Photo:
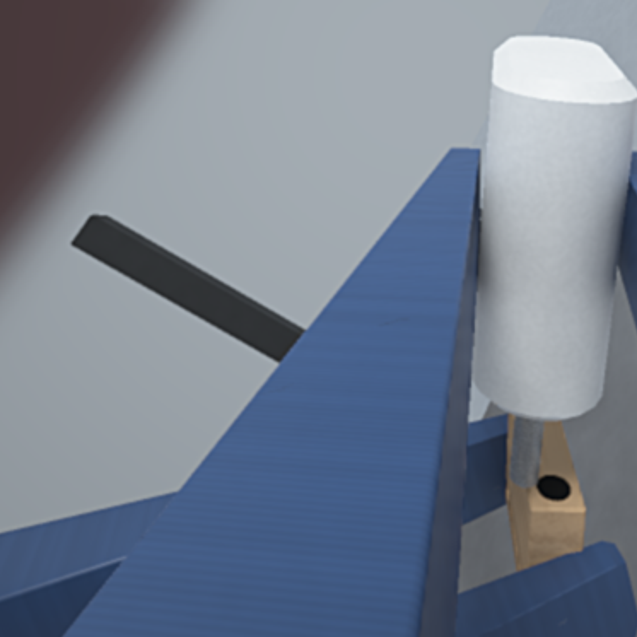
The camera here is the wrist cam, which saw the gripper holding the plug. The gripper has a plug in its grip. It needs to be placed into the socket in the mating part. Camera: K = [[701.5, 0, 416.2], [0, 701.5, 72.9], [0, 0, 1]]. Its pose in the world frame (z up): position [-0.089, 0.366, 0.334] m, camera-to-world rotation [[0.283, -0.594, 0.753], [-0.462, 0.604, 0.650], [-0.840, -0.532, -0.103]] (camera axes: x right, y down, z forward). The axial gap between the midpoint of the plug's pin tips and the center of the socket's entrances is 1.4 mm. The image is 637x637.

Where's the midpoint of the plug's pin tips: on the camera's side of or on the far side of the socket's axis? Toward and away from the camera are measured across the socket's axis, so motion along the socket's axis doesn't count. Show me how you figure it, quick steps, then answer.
Leading end at (521, 435), socket at (543, 442)
Gap along the axis ≈ 1.4 mm
Pushed straight in, it lands at (521, 443)
Its miss has a component of 3.1 px towards the camera
Scale that way ≈ 4.27 px/mm
Offset = 3.1 / 4.27 = 0.7 mm
Answer: Camera's side
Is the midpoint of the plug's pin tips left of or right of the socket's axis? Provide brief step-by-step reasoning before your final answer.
Leading end at (521, 435), socket at (543, 442)
Gap along the axis ≈ 1.4 mm
Pushed straight in, it lands at (521, 443)
Its miss has a component of 21.8 px left
Scale that way ≈ 6.18 px/mm
Offset = 21.8 / 6.18 = 3.5 mm
Answer: Left
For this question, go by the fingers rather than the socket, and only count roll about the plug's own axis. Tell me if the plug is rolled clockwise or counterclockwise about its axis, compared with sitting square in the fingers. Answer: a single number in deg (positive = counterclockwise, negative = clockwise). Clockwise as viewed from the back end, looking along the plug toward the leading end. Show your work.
Across its leading end, its midline runs from (509, 433) to (534, 437)
Square in the fingers, that would run from (509, 433) to (534, 437)
So it's rolled about 0°
Answer: 0
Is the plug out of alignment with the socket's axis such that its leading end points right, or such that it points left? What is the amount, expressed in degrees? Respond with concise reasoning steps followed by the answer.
Leading end at (521, 435)
50 mm back along its center line: (550, 145)
If it were straight, that would be at (533, 144)
The difference has a component of 17.2 px right
At about 6.76 px/mm, that's 17.2 / 6.76 = 2.5 mm
Its back end leans asin(2.5 / 50) = 3° that way, so its leading end points left
Answer: Left, 3 degrees
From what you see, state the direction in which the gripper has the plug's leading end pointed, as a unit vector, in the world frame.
[-0.44, 0.75, -0.49]
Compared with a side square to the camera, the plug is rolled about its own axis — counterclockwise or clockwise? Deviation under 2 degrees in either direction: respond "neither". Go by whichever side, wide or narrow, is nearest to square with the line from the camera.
Counterclockwise
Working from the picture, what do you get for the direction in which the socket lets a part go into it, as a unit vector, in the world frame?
[-0.43, 0.72, -0.54]
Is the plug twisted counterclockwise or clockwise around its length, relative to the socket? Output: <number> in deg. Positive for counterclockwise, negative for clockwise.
-6
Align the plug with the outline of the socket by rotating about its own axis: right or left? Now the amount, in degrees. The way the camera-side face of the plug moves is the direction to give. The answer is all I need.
Right, 6 degrees
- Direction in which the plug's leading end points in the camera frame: [-0.05, 0.98, 0.20]
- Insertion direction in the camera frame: [0.00, 0.98, 0.20]
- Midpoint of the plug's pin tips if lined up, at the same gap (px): (543, 435)
